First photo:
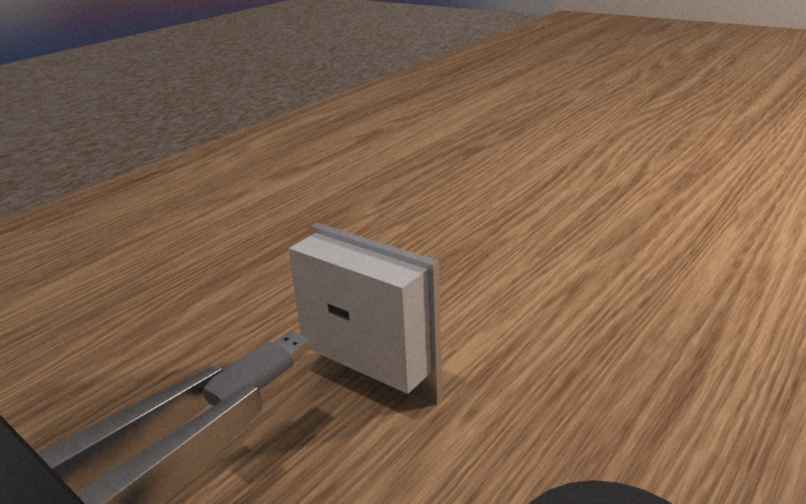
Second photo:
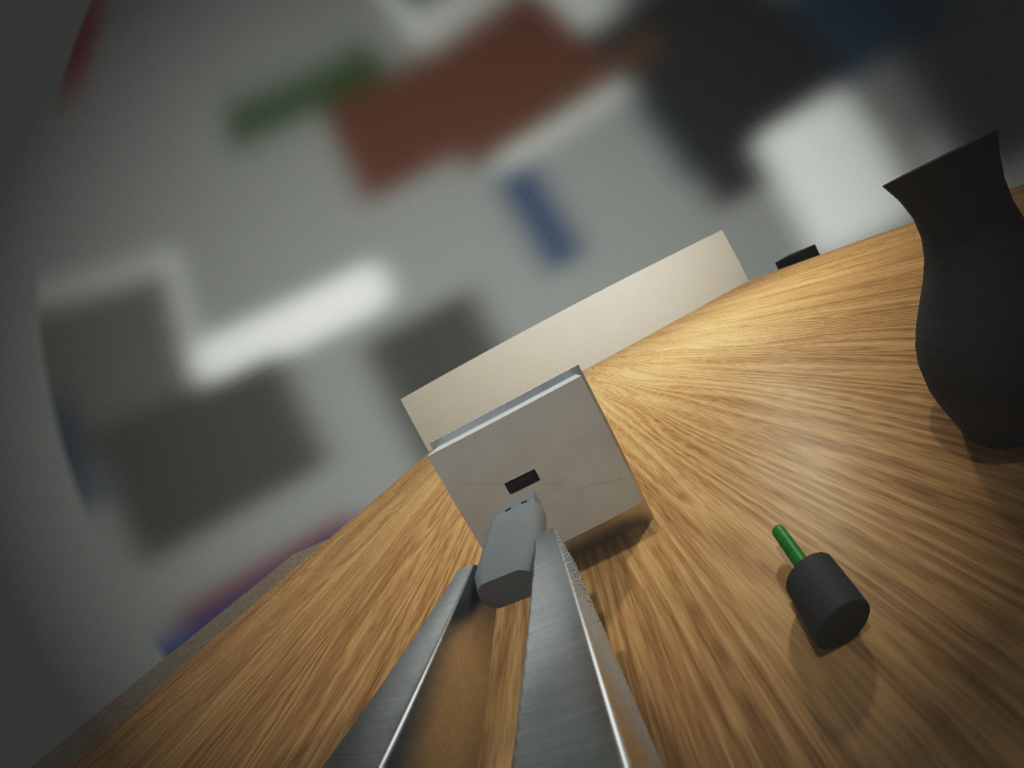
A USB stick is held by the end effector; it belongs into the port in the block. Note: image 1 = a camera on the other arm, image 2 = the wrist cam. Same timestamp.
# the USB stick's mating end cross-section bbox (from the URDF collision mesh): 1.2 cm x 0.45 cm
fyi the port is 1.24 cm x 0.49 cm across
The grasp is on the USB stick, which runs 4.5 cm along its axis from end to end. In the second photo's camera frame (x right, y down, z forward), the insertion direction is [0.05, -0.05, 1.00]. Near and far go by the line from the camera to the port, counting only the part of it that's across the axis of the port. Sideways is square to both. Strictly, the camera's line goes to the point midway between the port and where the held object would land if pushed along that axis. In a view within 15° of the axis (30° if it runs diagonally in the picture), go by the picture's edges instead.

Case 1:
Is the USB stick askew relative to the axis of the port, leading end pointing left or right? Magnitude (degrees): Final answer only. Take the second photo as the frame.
Right, 1°
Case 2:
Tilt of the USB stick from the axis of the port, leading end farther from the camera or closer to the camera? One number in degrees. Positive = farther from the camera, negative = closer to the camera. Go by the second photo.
-3
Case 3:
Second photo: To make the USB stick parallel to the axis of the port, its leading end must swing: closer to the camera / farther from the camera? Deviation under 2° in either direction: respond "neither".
Farther
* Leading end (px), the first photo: x=301, y=338
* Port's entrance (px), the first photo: x=338, y=312
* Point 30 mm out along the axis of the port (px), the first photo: x=289, y=346
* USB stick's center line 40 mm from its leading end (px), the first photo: x=224, y=391
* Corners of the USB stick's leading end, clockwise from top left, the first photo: x=290, y=329, x=310, y=339, x=312, y=348, x=292, y=338
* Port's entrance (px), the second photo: x=522, y=482
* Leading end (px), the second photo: x=520, y=504
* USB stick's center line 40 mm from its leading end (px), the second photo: x=510, y=575
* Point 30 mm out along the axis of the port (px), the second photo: x=519, y=512
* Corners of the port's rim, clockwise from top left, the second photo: x=504, y=483, x=534, y=468, x=540, y=480, x=510, y=495
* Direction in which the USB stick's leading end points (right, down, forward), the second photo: [0.08, -0.10, 0.99]
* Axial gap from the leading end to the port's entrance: 23.3 mm
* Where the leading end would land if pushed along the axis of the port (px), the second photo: x=522, y=482
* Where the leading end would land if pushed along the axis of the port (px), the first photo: x=338, y=312
